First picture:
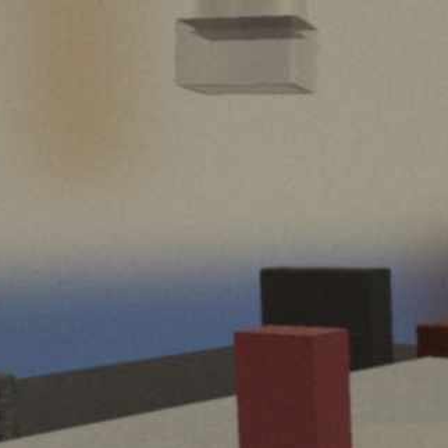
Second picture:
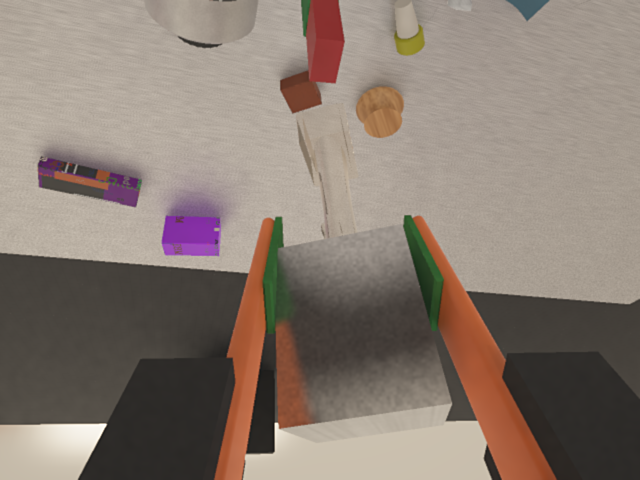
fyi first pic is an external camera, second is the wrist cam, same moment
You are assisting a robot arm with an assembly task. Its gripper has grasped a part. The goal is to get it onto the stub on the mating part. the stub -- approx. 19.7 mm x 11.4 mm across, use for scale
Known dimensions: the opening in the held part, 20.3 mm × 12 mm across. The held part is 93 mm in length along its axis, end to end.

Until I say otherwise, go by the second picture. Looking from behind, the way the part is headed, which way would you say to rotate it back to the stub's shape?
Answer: Clockwise.
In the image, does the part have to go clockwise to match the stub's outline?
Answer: Yes.
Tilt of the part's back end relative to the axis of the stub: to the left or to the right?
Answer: Right
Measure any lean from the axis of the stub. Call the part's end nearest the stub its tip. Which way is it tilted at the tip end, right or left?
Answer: left
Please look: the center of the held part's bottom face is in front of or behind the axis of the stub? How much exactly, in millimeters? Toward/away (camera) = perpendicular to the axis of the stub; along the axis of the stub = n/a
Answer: 6 mm in front
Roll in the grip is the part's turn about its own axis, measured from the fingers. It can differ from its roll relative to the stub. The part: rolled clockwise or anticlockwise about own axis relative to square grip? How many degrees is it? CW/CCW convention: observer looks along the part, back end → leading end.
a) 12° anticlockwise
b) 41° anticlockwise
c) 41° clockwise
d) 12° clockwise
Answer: a
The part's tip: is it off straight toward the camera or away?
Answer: Toward, by 3°.
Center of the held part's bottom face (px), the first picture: [246, 89]
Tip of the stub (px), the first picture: [290, 330]
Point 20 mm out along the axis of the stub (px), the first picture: [286, 228]
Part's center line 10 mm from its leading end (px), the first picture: [248, 36]
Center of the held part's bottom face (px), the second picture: [326, 132]
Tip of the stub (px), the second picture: [326, 62]
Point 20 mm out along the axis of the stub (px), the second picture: [330, 93]
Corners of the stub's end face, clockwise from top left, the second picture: [316, 38], [344, 41], [335, 83], [309, 81]
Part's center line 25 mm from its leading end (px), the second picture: [335, 192]
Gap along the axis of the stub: 47 mm
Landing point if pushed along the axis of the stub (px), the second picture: [317, 50]
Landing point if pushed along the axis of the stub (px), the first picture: [257, 331]
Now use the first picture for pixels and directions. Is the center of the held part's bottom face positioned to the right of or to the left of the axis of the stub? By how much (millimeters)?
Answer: 7 mm left
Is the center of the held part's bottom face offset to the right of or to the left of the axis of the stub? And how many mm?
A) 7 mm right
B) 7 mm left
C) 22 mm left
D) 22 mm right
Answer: B
